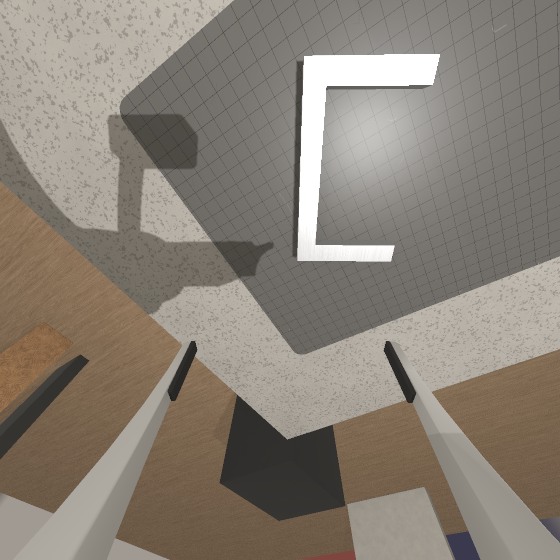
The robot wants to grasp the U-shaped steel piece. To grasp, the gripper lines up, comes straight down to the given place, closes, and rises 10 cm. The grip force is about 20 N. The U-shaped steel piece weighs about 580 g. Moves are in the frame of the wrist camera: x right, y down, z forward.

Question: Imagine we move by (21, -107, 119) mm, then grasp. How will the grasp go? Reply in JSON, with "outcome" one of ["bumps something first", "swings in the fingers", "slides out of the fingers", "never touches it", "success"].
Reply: {"outcome": "success"}

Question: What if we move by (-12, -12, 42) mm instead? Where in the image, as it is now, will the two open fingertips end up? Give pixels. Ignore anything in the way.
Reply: (199, 305) and (331, 305)

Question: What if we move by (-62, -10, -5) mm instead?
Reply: (35, 323) and (228, 323)
